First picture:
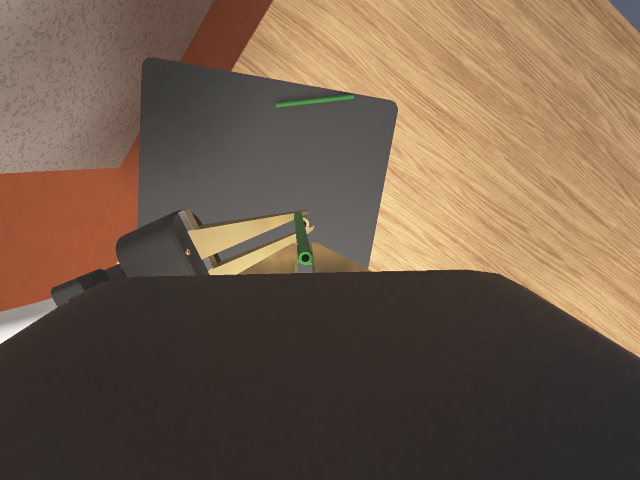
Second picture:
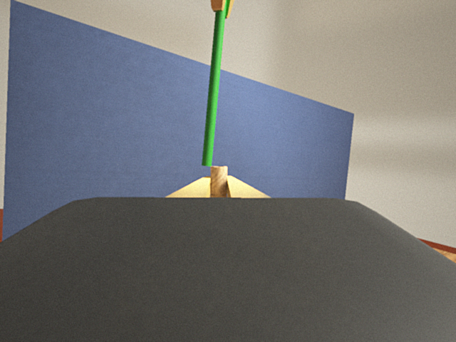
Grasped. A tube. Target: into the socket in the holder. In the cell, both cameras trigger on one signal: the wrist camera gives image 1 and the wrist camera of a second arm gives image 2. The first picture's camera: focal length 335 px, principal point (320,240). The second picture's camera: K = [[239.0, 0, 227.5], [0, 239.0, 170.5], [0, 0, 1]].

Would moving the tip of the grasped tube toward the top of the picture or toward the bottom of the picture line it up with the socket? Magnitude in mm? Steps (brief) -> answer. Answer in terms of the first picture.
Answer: Tip at (297,215), socket at (302,224)
Gap along the axis ≈ 0.4 mm
Pushed straight in, it lands at (297,215)
Its miss has a component of 9.7 px toward the top of the picture
Scale that way ≈ 1.2 px/mm
Offset = 9.7 / 1.2 = 8.1 mm
So: down, 8.1 mm
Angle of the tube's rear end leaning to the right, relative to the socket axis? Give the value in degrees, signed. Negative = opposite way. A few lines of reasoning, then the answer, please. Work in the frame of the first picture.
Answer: Tip at (297,215)
50 mm back along its center line: (300,227)
If it were straight, that would be at (297,222)
The difference has a component of 3.1 px to the right
At about 1.47 px/mm, that's 3.1 / 1.47 = 2.1 mm
Its rear end leans asin(2.1 / 50) = 2° that way, so its tip points to the left
So: +2
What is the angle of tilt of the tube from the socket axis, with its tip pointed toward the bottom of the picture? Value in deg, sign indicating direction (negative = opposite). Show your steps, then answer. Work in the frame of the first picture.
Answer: Tip at (297,215)
50 mm back along its center line: (300,227)
If it were straight, that would be at (297,222)
The difference has a component of 5.3 px toward the bottom of the picture
At about 1.45 px/mm, that's 5.3 / 1.45 = 3.7 mm
Its rear end leans asin(3.7 / 50) = 4° that way, so its tip points toward the top of the picture
So: -4
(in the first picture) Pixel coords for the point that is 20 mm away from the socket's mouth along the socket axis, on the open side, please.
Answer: (302,228)
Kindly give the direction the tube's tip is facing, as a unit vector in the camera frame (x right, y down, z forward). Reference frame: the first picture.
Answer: [-0.09, -0.25, 0.96]
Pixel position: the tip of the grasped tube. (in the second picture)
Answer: (206,165)
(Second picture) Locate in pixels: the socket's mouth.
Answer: (218,166)
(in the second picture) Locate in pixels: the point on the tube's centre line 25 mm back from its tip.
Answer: (209,130)
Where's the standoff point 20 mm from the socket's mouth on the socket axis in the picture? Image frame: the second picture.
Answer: (219,138)
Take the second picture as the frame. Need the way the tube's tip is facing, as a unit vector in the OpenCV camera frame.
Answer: [-0.10, 0.99, 0.05]
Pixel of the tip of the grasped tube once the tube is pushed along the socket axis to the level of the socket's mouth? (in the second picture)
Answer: (206,166)
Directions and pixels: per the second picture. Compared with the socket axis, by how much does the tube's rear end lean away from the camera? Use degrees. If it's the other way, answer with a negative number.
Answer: 0
